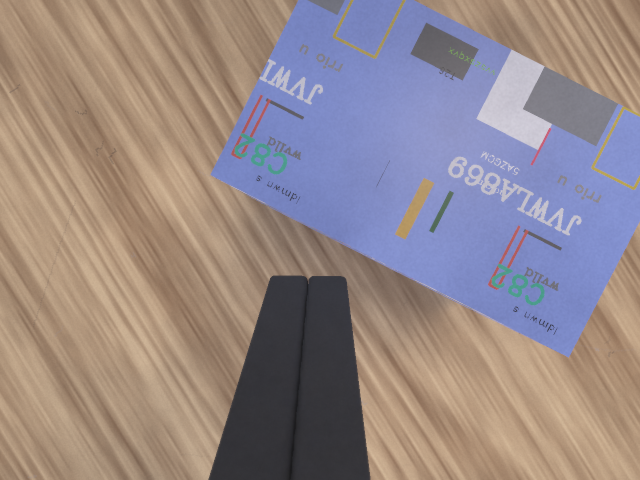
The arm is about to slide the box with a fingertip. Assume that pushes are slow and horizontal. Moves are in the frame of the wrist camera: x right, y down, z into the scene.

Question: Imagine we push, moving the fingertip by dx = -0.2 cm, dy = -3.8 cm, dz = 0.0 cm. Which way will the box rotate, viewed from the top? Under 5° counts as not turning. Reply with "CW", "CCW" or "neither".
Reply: CW

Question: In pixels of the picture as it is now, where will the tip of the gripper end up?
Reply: (302, 161)

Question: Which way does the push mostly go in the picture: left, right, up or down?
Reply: up

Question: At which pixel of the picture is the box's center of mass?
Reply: (408, 180)

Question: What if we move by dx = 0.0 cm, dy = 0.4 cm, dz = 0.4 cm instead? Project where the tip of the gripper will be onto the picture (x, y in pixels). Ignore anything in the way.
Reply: (308, 305)

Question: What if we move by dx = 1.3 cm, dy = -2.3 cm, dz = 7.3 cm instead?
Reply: (340, 224)

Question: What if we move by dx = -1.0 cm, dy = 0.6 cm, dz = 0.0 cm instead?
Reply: (275, 313)

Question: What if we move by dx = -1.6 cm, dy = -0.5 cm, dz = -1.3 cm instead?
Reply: (241, 279)
